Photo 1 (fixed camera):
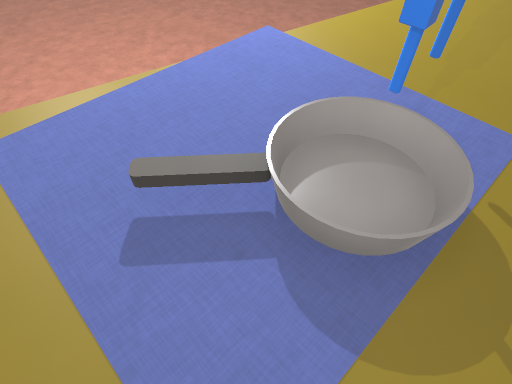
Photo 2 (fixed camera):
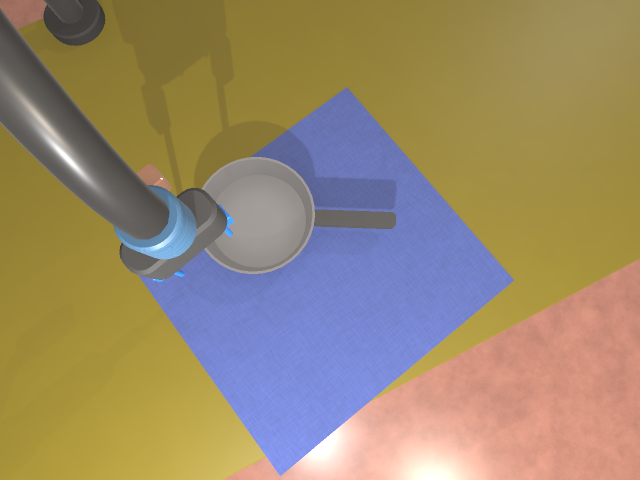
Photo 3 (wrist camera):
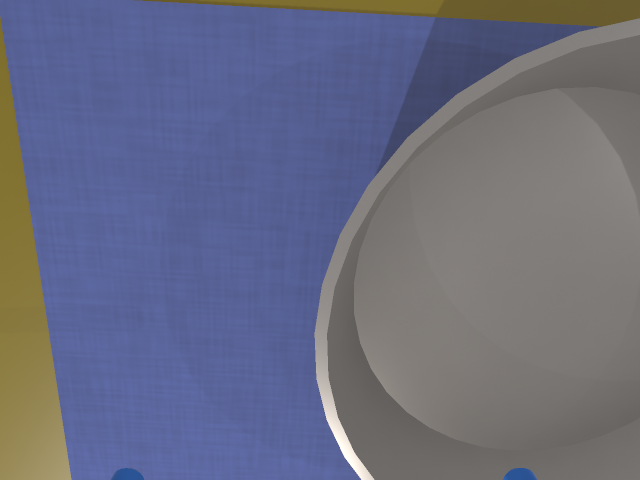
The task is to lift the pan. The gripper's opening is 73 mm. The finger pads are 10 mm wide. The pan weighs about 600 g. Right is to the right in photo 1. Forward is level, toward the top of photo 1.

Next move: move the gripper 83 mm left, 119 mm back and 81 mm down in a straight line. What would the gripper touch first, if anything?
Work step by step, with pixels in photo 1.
Path of the gripper's tip: [415, 73] to [326, 233]
Height above the table: 78 mm to -3 mm
After 130 mm, a finger hits the pan at [318, 228].
Answer: The pan
